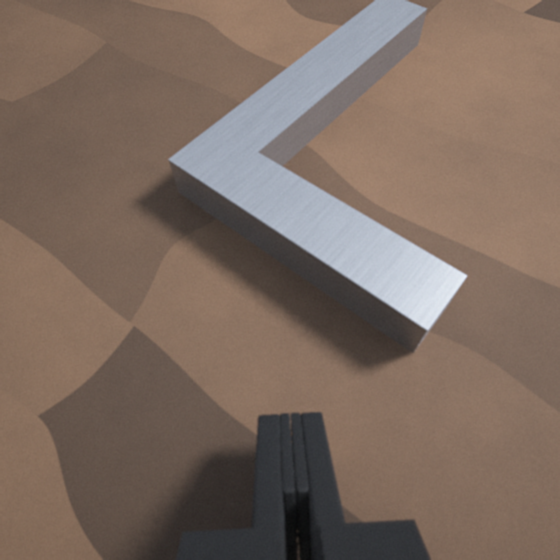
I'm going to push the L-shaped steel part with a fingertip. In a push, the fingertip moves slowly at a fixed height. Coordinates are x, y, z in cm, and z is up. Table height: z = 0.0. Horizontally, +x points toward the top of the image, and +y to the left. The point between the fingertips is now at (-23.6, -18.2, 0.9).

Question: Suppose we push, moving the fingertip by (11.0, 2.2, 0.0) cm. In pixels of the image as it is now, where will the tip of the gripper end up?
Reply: (230, 143)

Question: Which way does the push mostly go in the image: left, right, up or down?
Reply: up

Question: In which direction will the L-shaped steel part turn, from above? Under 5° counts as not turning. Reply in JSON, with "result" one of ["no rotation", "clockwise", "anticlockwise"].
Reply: {"result": "clockwise"}
